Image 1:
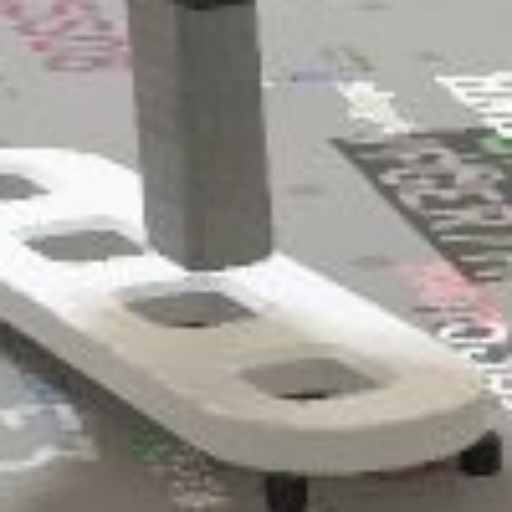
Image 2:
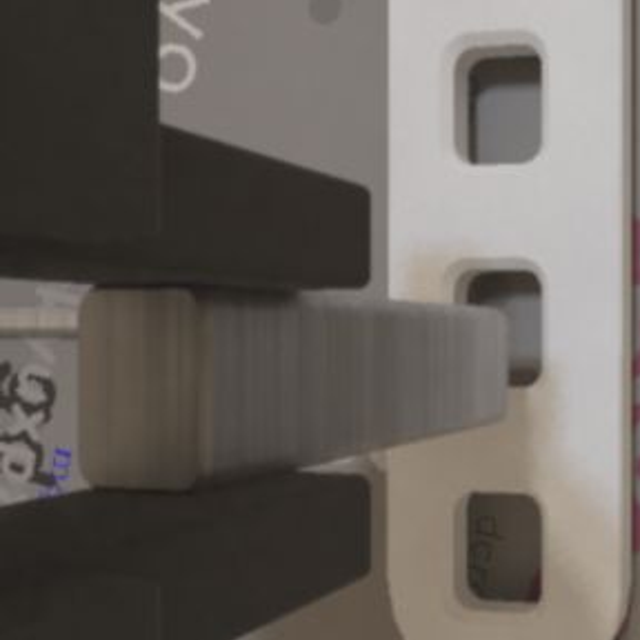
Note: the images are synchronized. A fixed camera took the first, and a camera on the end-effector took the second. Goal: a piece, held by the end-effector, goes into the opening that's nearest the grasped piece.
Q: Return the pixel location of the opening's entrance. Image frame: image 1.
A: (193, 301)
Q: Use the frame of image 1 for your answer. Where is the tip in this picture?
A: (210, 253)
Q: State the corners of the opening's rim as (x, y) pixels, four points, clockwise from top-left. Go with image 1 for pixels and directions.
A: (114, 291), (214, 276), (274, 311), (172, 327)
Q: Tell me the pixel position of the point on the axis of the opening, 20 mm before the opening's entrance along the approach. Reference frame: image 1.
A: (188, 149)
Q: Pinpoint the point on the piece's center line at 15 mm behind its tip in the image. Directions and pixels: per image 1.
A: (201, 139)
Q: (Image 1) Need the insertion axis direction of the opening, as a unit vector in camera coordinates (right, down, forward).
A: [-0.02, 0.95, 0.32]
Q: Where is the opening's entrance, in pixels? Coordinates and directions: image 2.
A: (492, 328)
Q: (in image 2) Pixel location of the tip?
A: (469, 365)
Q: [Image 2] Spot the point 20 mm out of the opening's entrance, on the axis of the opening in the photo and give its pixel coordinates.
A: (419, 326)
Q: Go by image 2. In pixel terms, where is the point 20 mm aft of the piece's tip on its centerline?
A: (375, 371)
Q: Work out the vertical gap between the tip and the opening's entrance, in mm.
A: 8 mm
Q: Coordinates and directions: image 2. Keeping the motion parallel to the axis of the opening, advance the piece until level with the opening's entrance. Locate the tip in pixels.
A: (493, 363)
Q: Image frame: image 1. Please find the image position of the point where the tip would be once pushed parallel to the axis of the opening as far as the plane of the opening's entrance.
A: (212, 311)
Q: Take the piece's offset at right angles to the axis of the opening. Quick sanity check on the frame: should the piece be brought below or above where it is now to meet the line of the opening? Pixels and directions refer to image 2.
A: Above
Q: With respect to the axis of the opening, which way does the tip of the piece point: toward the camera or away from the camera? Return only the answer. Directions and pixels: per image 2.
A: toward
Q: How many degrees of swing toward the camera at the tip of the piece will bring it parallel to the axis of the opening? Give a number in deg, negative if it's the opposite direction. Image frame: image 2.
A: -3
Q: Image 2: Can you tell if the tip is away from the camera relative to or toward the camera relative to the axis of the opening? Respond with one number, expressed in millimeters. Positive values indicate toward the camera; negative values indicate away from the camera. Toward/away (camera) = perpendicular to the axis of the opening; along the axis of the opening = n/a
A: 0
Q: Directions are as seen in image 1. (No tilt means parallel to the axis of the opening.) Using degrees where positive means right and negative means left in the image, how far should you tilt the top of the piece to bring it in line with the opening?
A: 2°
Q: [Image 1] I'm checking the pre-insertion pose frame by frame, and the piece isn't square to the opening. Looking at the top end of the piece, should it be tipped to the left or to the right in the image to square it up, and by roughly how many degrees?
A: To the right, about 2°
